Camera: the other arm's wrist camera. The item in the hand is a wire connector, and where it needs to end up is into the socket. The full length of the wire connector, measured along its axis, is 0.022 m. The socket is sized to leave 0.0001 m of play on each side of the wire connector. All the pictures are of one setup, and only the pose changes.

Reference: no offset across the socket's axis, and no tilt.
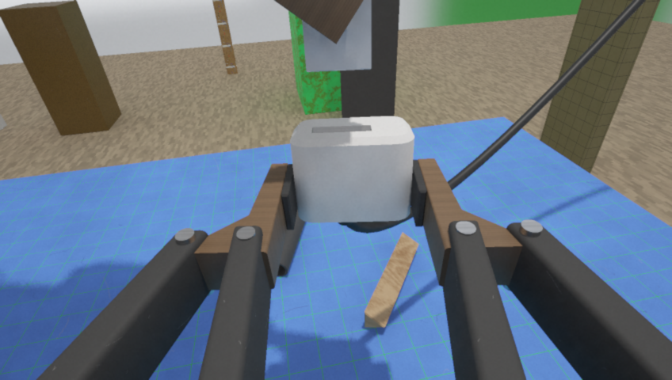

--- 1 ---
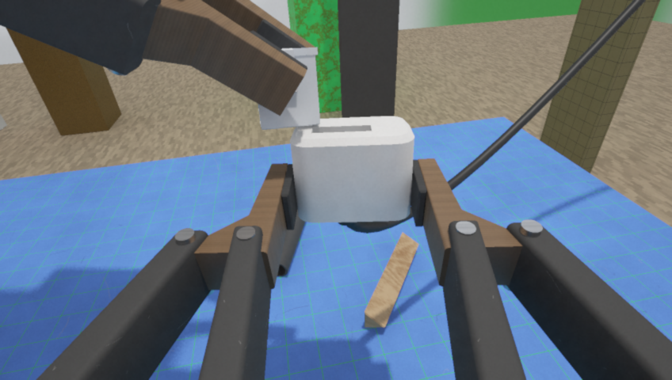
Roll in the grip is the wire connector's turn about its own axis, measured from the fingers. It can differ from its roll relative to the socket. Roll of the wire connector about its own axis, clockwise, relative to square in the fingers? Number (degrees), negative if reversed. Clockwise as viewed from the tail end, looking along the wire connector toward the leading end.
-18.8
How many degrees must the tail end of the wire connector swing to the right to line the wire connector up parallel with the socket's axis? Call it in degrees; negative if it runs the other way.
0.1
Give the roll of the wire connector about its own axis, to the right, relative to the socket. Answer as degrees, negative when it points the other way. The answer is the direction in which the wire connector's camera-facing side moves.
15.3
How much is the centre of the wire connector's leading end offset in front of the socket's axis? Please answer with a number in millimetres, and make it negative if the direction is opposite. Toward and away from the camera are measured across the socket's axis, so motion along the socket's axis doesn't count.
-3.6
